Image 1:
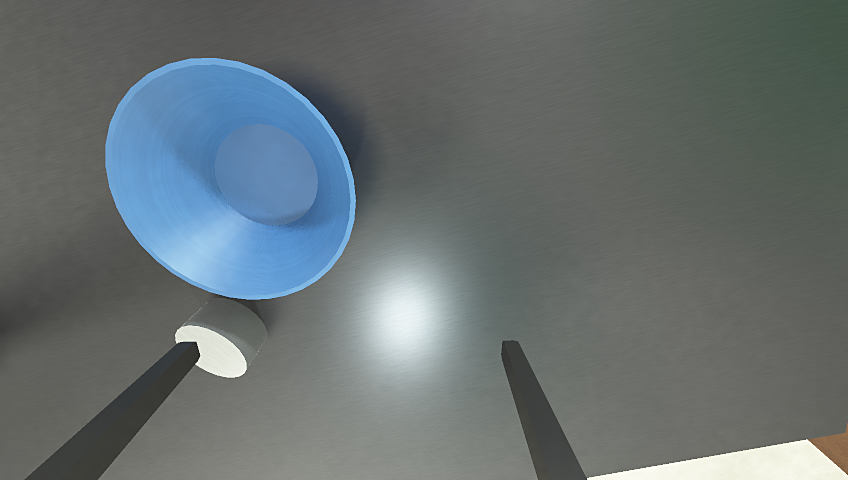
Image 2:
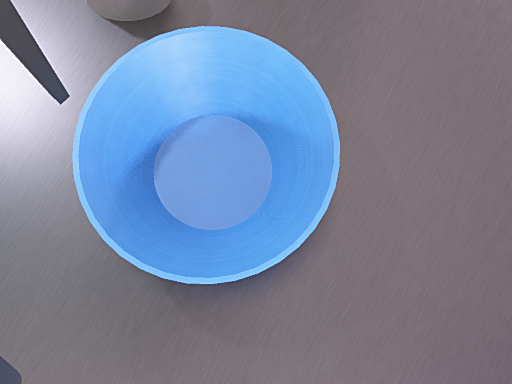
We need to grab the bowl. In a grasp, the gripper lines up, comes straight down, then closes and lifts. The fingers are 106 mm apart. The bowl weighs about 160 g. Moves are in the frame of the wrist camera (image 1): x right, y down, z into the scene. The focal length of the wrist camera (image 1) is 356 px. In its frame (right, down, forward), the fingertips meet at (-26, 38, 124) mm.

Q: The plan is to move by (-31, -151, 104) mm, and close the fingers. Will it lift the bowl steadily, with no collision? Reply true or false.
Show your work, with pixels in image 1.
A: Open fingertips: (252, 64) and (417, 64)
Their height above the table: 31 mm
Way in: a finger hits the bowl at (227, 65).
Answer: false

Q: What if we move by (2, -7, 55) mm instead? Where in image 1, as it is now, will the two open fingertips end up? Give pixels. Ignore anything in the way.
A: (271, 300) and (481, 300)

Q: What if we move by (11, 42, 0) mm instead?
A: (231, 467) and (534, 466)

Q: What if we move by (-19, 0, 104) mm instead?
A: (271, 299) and (436, 298)

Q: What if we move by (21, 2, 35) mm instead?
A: (295, 328) and (531, 327)

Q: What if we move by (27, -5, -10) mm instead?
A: (262, 341) and (592, 340)

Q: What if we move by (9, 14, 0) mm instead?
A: (224, 388) and (527, 387)

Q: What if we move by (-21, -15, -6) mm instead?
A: (124, 309) and (442, 308)
